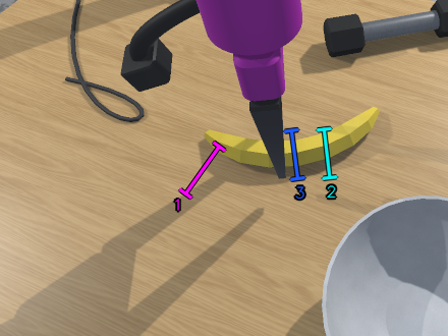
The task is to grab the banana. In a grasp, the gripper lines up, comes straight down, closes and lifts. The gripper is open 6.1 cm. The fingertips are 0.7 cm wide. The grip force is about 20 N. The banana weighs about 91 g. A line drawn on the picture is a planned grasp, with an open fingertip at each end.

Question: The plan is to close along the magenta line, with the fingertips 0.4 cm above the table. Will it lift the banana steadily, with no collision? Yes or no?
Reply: No
